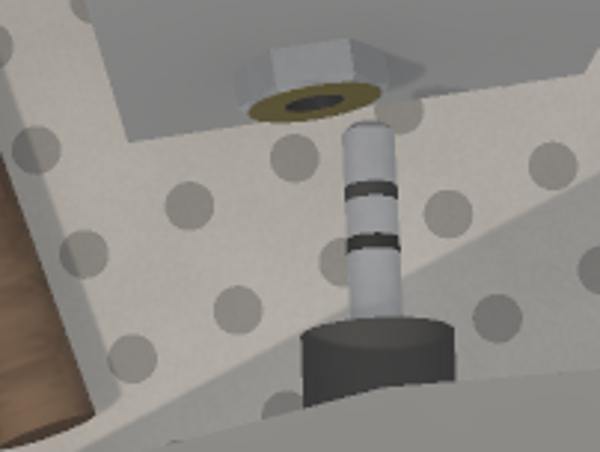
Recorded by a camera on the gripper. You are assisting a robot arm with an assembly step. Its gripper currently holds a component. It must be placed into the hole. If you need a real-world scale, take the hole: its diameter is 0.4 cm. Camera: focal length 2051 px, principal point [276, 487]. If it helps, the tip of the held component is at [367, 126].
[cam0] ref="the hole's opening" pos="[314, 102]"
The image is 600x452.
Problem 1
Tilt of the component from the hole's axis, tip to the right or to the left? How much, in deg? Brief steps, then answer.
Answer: Tip at [367, 126]
10 mm back along its center line: [374, 273]
If it were straight, that would be at [391, 274]
The difference has a component of 16.6 px to the left
At about 15.24 px/mm, that's 16.6 / 15.24 = 1.1 mm
Its rear end leans asin(1.1 / 10) = 6° that way, so its tip points to the right
Final answer: 6 deg right
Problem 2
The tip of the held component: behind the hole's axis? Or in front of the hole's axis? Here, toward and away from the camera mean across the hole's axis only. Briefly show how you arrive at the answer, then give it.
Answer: Tip at [367, 126], hole at [314, 102]
Gap along the axis ≈ 1.4 mm
Pushed straight in, it lands at [364, 105]
Its miss has a component of 11.0 px away from the viewer
Scale that way ≈ 3.72 px/mm
Offset = 11.0 / 3.72 = 3.0 mm
Final answer: Behind
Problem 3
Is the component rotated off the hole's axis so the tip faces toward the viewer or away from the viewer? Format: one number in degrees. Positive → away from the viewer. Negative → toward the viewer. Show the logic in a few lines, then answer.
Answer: If it were straight, the component would be seen about 77° from end-on
It's seen about 72° from end-on
Its rear end leans 77 - 72 = 5° toward the viewer, so its tip points away from the viewer
Final answer: 5
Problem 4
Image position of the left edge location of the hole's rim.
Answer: [284, 107]
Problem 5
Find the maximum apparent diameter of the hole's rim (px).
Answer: 61
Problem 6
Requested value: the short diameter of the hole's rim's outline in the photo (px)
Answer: 15
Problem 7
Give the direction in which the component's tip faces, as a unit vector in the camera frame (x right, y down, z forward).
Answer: [-0.04, -0.99, 0.13]
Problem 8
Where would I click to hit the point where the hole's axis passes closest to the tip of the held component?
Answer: [318, 123]
